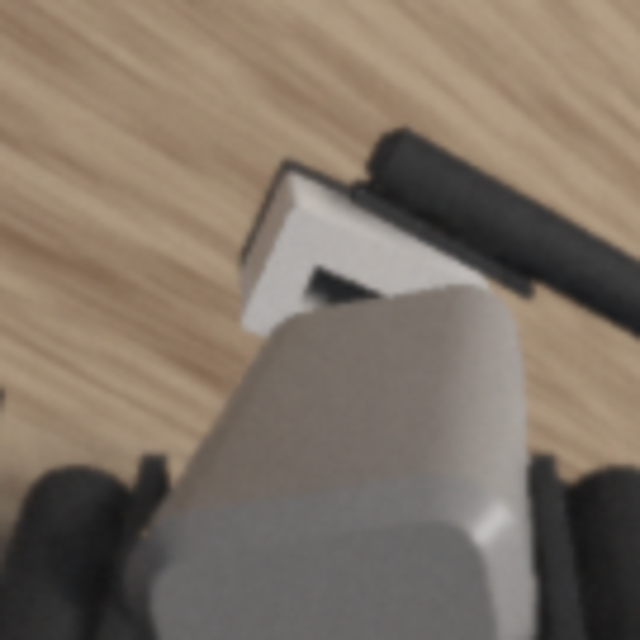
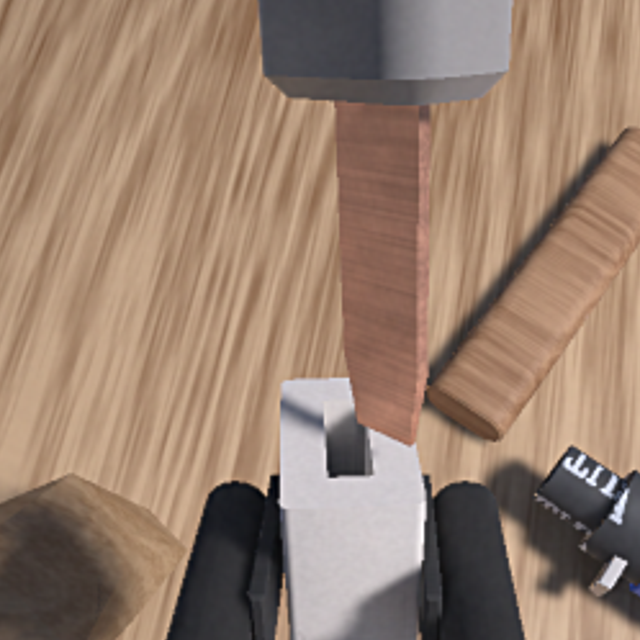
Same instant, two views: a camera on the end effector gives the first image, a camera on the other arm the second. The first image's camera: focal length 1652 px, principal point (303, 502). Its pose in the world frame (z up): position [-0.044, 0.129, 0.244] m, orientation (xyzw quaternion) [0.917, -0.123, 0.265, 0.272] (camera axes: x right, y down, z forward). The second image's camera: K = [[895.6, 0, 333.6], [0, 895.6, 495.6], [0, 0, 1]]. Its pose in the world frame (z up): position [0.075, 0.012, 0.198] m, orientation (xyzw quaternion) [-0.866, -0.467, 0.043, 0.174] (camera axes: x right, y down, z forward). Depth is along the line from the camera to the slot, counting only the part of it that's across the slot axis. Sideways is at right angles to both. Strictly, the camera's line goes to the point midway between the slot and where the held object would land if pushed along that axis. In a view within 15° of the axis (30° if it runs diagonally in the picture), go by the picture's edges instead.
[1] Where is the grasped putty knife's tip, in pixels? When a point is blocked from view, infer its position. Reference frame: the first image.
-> (412, 296)
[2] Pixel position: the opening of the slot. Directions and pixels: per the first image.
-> (368, 310)
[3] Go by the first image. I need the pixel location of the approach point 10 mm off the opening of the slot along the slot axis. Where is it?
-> (376, 335)
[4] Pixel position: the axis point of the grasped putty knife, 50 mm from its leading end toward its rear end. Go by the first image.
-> (379, 416)
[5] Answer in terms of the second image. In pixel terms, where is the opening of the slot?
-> (347, 436)
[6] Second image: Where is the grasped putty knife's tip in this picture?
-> (385, 433)
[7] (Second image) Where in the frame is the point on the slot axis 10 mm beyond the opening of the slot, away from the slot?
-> (346, 356)
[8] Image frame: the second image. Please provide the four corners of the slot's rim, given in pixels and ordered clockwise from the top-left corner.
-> (323, 400), (364, 398), (374, 475), (327, 477)
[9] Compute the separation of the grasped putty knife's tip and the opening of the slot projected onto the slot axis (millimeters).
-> 2.4 mm
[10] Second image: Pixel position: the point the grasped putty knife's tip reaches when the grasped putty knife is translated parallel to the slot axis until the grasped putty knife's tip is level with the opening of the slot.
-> (384, 451)
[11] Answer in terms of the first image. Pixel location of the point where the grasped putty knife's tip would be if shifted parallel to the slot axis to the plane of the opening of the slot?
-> (410, 290)
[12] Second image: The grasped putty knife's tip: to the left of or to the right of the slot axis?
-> Right
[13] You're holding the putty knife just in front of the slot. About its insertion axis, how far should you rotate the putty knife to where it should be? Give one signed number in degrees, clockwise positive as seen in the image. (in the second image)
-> +36.0°
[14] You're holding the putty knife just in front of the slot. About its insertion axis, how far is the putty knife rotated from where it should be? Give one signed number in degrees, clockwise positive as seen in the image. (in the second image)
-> -36.0°
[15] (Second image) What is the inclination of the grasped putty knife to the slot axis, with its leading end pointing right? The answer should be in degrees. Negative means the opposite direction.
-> 1.4
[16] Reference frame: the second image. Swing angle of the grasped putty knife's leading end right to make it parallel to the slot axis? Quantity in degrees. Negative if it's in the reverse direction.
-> -1.4
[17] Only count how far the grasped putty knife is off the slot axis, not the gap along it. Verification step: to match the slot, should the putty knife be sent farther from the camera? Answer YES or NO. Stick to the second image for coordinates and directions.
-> YES
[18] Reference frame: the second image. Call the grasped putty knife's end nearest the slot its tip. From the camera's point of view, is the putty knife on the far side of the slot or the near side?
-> The near side
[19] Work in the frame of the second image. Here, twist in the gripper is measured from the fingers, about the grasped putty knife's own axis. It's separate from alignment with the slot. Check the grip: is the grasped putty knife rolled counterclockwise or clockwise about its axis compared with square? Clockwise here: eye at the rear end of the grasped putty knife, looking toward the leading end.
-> Counterclockwise
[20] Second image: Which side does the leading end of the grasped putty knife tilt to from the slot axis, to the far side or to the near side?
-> Near side
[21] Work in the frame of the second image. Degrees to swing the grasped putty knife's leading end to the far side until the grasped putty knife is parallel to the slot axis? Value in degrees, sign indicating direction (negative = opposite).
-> 9.8
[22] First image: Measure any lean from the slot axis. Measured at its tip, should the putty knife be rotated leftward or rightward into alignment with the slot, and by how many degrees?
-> Leftward, 7.5°
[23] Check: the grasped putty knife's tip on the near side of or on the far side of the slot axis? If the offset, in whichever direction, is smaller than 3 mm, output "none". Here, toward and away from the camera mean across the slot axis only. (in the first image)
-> none
